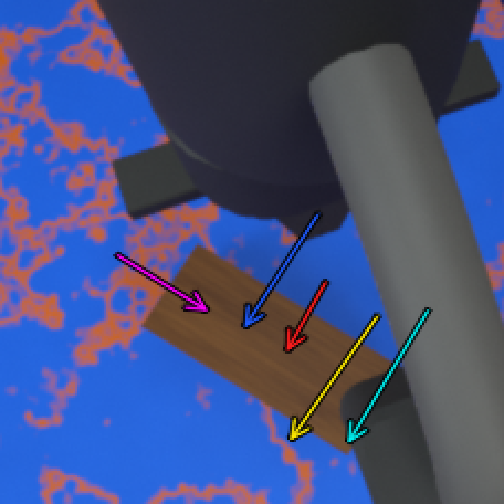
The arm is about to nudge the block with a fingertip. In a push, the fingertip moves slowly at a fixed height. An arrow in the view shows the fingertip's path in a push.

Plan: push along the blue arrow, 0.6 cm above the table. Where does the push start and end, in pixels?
From (317, 214) to (246, 325)

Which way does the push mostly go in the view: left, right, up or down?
down

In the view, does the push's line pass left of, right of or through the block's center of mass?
Left of it

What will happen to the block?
It slides, and turns counterclockwise by about 25° (seen from above).
